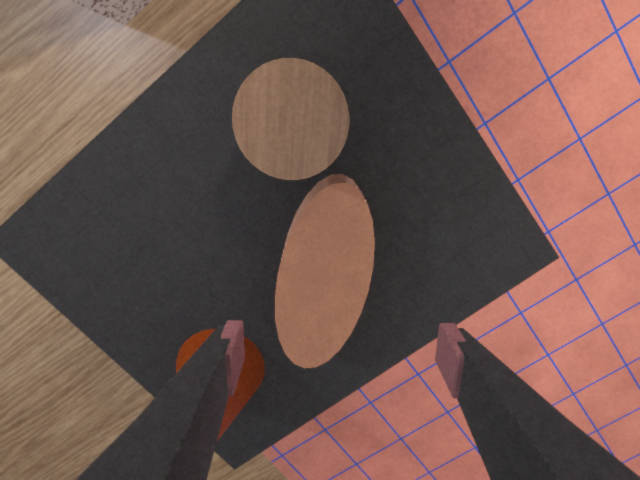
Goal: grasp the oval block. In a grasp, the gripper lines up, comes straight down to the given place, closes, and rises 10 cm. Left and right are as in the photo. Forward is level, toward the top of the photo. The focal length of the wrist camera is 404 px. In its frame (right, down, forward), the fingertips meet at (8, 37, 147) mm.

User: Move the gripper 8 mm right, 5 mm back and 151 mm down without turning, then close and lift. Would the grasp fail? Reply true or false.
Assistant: true

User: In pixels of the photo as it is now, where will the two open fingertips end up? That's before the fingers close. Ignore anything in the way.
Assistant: (291, 232) and (388, 234)

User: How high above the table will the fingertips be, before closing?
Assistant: 34 mm

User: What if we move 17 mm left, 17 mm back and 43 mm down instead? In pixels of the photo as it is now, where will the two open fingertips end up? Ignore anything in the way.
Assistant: (226, 322) and (373, 323)

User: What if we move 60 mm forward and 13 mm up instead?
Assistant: (224, 180) and (467, 184)

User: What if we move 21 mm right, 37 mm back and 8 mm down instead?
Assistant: (302, 408) and (473, 410)

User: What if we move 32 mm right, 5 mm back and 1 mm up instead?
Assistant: (333, 354) and (524, 356)
